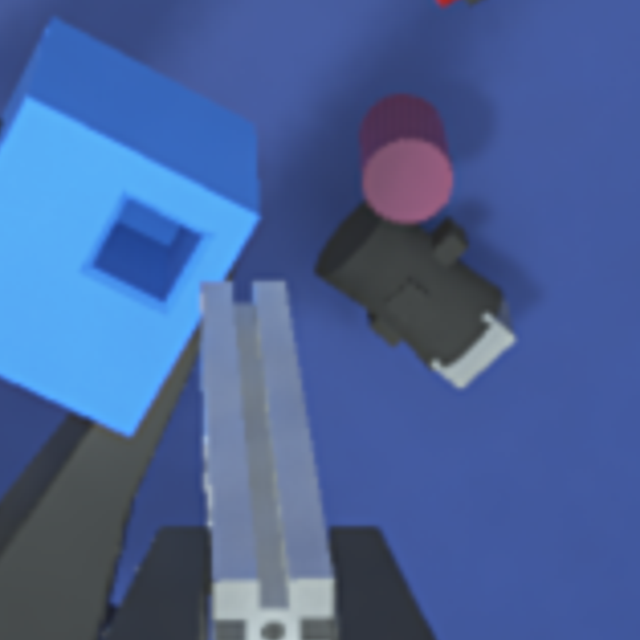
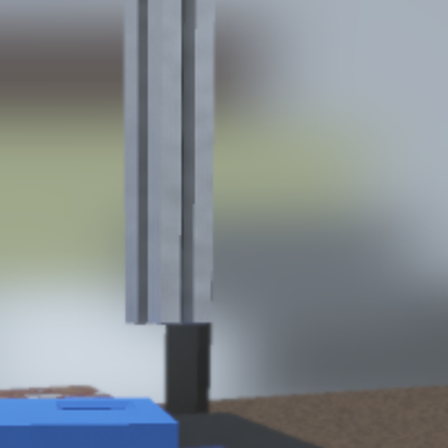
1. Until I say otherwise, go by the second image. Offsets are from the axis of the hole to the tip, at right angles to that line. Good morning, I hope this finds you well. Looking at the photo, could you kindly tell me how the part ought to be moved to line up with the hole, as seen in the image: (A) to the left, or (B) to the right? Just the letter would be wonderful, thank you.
A
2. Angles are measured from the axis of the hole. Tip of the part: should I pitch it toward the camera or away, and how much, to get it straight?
Away, 3.4°
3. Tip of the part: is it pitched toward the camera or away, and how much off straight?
Toward, 3.4°
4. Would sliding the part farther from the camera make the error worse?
Yes
